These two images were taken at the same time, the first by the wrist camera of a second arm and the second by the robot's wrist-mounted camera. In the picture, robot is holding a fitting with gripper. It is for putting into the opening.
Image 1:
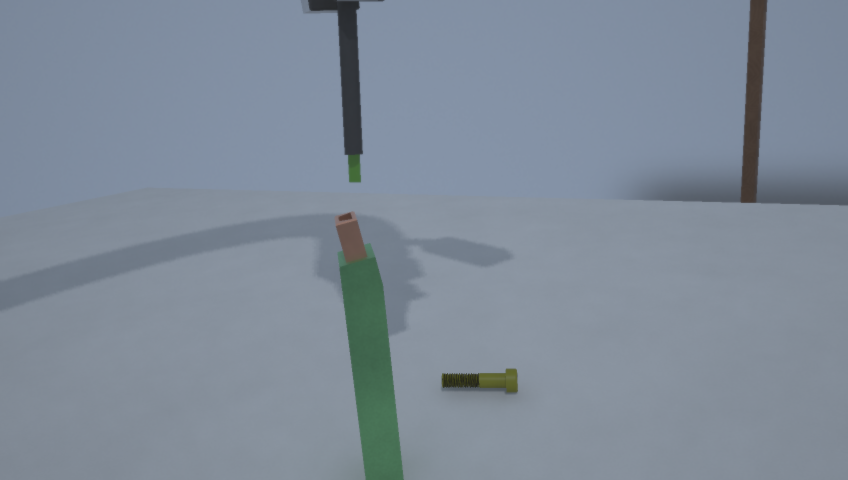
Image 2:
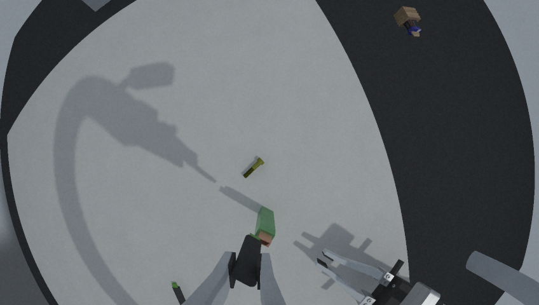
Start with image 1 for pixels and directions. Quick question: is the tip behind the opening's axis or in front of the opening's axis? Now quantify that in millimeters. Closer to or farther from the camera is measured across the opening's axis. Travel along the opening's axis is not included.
Behind, 10.8 mm
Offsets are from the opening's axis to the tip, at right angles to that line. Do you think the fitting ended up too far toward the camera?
No
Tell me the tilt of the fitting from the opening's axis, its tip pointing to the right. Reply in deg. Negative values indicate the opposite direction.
-13
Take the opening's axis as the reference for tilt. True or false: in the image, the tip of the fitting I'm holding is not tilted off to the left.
False
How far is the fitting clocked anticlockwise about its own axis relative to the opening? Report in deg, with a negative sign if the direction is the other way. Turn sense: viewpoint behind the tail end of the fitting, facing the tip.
-3
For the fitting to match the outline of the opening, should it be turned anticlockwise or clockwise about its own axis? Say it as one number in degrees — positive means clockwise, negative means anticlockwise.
-3
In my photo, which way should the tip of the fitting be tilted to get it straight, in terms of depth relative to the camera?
Away from the camera
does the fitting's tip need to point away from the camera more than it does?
yes
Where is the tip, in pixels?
(355, 181)
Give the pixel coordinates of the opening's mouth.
(345, 217)
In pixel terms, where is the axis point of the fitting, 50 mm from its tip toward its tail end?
(347, 8)
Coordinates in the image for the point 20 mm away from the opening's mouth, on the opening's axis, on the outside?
(325, 149)
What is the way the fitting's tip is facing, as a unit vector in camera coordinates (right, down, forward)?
[0.03, 0.98, 0.18]
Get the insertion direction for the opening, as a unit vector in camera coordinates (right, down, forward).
[0.24, 0.94, 0.26]
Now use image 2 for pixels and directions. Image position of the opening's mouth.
(263, 242)
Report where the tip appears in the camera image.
(254, 237)
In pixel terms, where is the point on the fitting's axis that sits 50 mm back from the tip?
(247, 263)
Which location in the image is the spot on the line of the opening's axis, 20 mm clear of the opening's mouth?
(261, 255)
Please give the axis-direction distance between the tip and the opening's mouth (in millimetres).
7.6 mm
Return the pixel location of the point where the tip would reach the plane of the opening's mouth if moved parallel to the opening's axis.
(255, 232)
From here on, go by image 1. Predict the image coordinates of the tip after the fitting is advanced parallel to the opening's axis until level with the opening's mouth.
(361, 205)
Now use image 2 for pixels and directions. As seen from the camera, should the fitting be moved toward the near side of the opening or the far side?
far
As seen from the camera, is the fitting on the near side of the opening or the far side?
near
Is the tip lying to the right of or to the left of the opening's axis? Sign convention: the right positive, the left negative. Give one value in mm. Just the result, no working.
-8.7
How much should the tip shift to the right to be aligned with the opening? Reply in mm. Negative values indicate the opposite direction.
8.7
